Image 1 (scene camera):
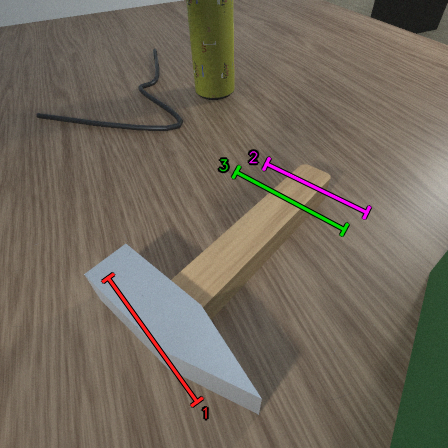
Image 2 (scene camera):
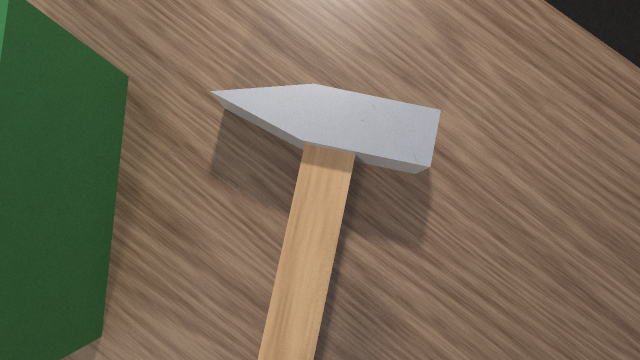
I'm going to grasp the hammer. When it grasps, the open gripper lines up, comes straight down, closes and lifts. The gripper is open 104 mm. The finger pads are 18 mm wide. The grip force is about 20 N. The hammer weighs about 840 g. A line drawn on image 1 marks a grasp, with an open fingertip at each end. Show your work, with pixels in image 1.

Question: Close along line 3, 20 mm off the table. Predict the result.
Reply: Open fingertips: [236, 172] and [344, 229]
Way in: clear.
The fingers overlap it by 4 mm from their tips.
Width at the pads: 29 mm
Once gripped, the pads press on it head-on.
Weight: about 840 g
Center of mass: [170, 308], 124 mm horizontally from the middle of where it's gripped
That's more twist than the pads can resist.
Answer: It swings in the fingers, since they grip too far from its center of mass.
